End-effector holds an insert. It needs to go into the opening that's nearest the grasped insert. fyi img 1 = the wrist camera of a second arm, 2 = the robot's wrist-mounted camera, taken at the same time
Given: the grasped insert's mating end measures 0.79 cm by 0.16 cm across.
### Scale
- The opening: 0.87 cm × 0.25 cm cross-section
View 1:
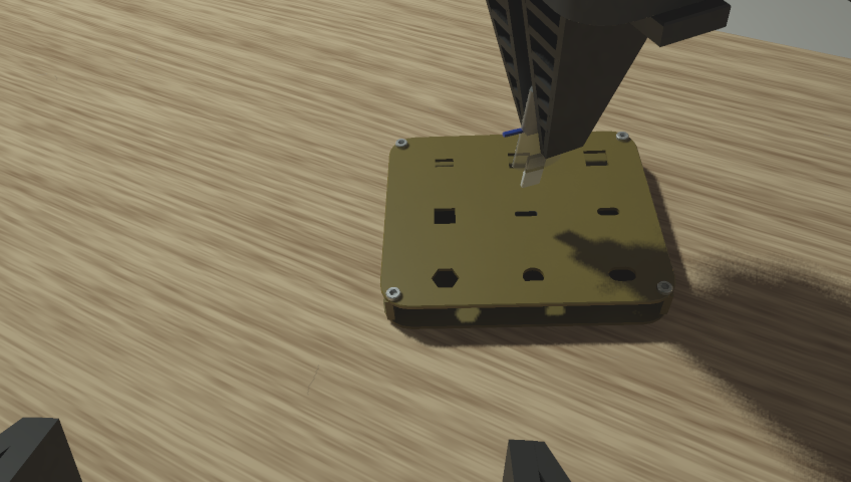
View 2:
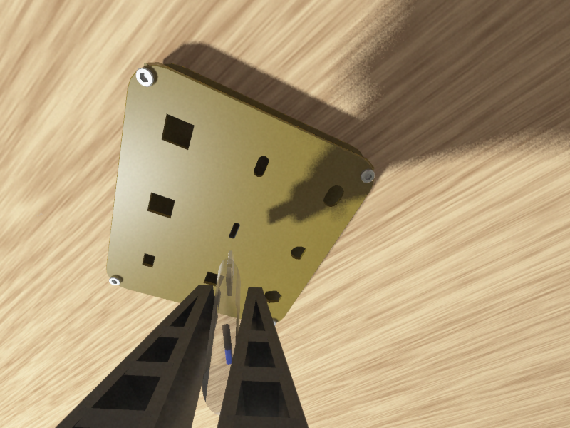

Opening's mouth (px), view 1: (526, 213)
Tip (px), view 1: (529, 184)
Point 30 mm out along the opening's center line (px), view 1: (530, 158)
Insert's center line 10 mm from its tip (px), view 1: (534, 166)
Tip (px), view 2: (231, 258)
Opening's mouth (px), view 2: (234, 230)
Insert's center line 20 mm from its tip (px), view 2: (228, 295)
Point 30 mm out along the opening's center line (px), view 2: (221, 279)
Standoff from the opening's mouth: 18 mm
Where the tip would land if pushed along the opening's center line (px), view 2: (238, 231)
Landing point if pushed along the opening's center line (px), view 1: (527, 216)

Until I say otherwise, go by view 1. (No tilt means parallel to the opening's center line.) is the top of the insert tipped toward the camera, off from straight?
yes

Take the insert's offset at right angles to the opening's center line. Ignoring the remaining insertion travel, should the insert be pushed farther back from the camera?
Yes.

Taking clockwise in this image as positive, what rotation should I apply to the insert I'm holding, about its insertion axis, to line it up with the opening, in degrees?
+22.0°

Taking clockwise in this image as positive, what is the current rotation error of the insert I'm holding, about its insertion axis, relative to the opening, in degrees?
-22.0°

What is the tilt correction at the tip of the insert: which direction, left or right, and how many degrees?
Right, 7.0°

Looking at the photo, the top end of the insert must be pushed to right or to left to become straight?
left
